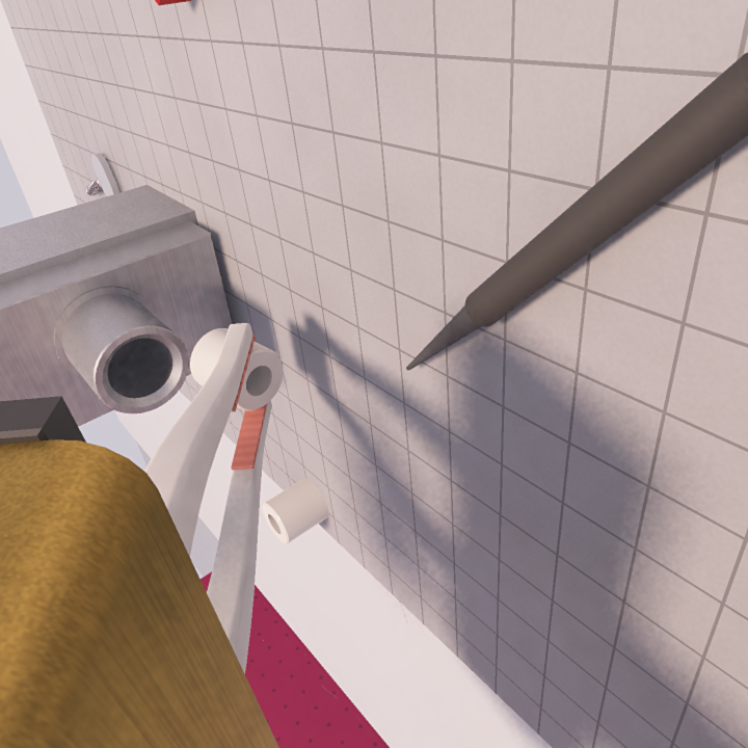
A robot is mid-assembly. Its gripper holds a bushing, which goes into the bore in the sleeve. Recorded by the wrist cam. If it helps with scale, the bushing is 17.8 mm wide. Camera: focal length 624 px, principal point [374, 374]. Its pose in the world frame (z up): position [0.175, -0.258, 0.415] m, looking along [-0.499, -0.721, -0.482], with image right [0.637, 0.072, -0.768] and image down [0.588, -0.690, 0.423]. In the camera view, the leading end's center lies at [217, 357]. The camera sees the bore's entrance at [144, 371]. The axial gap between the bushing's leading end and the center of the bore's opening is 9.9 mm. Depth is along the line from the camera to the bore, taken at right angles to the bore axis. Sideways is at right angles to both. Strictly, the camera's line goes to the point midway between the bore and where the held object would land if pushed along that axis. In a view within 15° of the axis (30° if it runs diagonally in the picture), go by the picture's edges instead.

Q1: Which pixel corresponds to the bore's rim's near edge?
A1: [121, 352]
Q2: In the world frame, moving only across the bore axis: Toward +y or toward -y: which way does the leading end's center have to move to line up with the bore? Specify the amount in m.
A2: 0.000 m
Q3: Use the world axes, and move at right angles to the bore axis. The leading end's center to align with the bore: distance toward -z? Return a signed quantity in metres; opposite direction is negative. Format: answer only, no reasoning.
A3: -0.018
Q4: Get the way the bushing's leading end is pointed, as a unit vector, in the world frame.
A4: [-0.96, -0.23, 0.15]
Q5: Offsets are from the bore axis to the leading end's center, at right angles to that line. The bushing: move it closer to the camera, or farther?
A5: Closer
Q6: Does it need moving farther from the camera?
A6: No.
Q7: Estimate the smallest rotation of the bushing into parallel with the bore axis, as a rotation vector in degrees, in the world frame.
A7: [2, -8, 0]
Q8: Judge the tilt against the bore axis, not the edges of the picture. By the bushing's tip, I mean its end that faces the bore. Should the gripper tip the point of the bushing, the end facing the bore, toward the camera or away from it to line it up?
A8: Away from it
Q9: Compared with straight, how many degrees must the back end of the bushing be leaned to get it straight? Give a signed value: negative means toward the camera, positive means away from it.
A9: -3.2°
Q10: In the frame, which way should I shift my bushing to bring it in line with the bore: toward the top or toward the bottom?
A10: bottom
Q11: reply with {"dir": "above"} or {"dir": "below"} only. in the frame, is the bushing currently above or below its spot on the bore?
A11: {"dir": "above"}
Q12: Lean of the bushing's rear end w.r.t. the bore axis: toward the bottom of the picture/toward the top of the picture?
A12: up
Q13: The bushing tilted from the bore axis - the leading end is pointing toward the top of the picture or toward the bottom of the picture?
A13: down
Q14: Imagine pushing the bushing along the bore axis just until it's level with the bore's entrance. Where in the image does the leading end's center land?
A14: [201, 344]
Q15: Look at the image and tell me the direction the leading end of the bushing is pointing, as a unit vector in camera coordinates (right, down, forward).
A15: [-0.74, -0.34, 0.58]
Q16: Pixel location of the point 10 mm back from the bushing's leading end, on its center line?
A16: [238, 369]
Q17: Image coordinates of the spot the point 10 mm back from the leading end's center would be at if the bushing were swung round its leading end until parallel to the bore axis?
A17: [234, 372]
